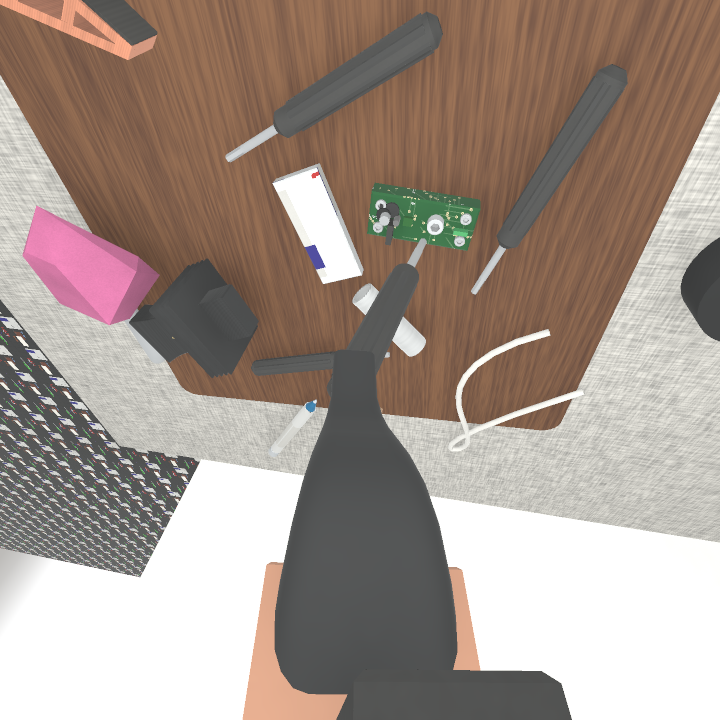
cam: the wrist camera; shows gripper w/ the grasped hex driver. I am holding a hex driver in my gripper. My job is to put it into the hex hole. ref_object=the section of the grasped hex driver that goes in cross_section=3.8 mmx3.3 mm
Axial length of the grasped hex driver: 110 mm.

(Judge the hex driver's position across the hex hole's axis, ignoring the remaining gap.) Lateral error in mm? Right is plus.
-5 mm
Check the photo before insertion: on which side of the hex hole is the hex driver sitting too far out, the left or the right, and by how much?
The left, 5 mm
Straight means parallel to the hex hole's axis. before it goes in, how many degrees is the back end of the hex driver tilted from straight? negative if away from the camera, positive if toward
+3.7°
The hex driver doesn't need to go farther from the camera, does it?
No, it doesn't.
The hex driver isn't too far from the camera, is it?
Yes, it is.
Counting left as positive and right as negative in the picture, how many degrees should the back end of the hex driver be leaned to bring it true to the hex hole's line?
-8.8°
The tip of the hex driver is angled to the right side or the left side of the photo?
It is angled to the right side.
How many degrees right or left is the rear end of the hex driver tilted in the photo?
8.8° left.
